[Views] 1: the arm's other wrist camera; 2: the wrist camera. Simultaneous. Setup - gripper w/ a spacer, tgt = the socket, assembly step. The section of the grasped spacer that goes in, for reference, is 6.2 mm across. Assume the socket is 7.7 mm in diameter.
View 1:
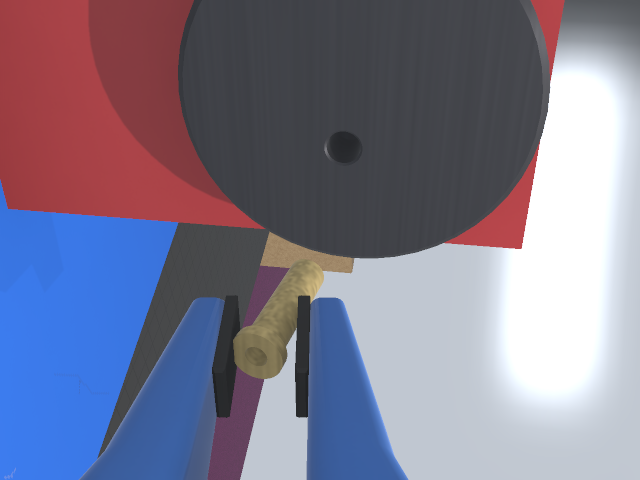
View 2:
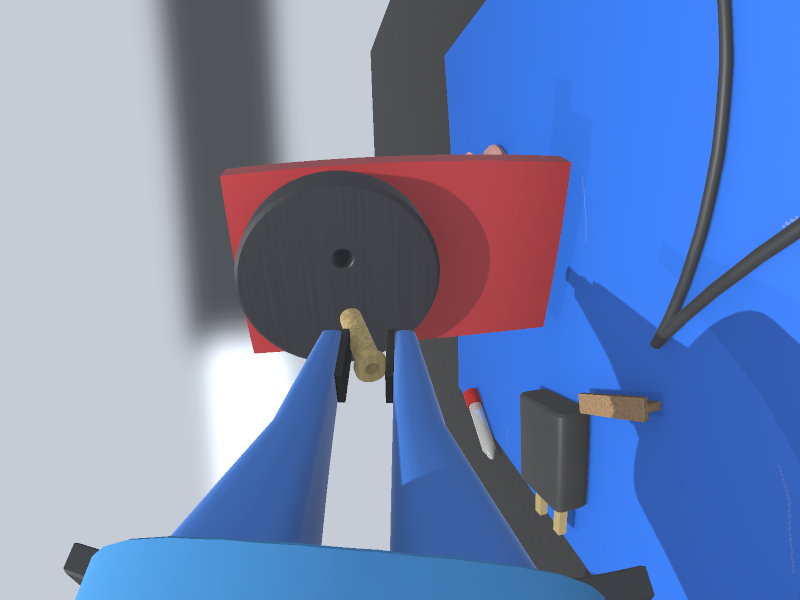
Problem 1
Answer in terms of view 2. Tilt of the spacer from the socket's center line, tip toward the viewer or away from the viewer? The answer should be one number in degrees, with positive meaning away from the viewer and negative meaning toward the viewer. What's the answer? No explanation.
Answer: 0
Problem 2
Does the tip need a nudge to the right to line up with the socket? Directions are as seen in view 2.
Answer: no
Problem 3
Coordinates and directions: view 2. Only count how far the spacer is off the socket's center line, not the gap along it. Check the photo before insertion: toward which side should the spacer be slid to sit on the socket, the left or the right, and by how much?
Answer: The left, 0.7 mm
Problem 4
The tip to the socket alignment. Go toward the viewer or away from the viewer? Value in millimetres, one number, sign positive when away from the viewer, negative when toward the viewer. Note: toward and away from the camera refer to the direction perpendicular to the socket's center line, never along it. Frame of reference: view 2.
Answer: 4.0
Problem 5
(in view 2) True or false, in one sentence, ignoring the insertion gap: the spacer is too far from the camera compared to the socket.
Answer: False, it is not too far from the camera.
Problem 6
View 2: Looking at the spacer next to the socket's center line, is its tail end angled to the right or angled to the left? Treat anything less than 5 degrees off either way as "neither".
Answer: right
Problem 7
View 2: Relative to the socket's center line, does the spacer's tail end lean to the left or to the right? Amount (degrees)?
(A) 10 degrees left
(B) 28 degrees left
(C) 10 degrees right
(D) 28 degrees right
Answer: C
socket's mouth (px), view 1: x=343, y=148
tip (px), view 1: x=307, y=274
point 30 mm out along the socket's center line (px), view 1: x=323, y=212
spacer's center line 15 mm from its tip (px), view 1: x=275, y=325
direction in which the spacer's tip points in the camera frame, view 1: [0.31, -0.49, 0.81]
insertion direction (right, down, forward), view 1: [0.15, -0.51, 0.85]
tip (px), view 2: x=350, y=317
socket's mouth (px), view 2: x=342, y=259
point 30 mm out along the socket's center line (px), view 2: x=346, y=301
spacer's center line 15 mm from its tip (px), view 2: x=363, y=349
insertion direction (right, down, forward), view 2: [-0.15, -0.51, 0.84]
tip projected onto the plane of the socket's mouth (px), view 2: x=343, y=249
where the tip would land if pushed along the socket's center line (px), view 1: x=340, y=164
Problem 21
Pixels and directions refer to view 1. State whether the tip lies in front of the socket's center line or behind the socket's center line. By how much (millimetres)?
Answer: behind, 4.1 mm
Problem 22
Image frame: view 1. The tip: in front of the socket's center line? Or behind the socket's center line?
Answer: behind
